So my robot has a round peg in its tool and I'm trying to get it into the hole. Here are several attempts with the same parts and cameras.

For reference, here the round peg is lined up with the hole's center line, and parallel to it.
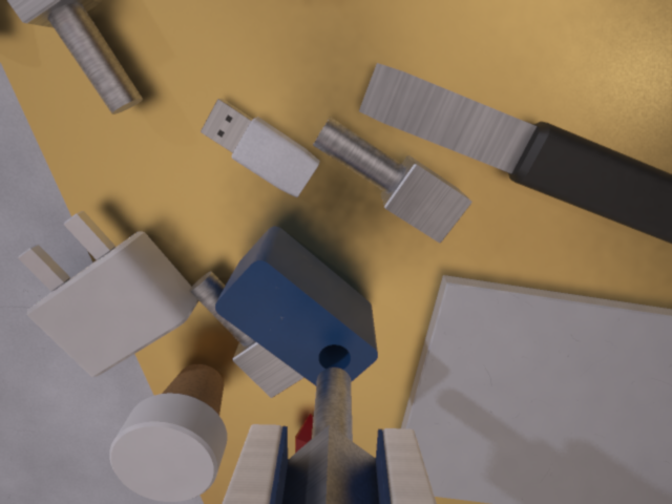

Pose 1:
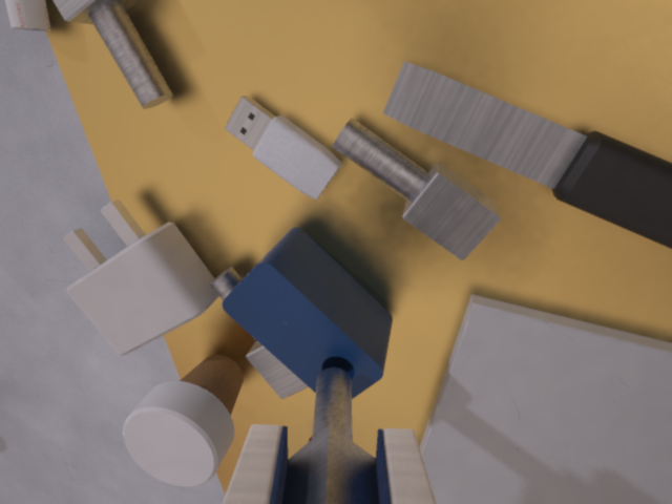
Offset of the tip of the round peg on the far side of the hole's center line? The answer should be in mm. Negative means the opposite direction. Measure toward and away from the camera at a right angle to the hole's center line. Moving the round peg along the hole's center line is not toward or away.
-0.1
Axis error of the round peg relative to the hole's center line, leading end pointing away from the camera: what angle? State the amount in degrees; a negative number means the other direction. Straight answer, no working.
4
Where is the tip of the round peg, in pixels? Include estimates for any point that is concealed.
(333, 381)
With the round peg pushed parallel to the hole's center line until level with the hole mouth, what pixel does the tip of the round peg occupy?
(337, 370)
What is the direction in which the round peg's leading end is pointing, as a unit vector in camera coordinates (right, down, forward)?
[0.01, -0.38, 0.93]

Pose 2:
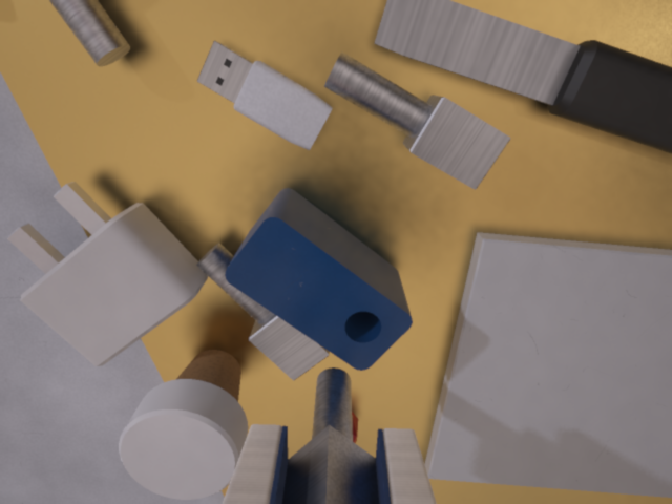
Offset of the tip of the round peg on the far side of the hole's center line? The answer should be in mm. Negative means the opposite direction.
17.5
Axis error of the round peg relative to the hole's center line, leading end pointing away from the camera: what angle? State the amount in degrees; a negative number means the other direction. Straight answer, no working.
0
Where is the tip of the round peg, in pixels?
(333, 381)
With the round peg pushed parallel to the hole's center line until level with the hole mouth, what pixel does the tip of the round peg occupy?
(334, 378)
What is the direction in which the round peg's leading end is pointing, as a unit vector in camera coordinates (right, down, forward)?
[0.01, -0.38, 0.93]
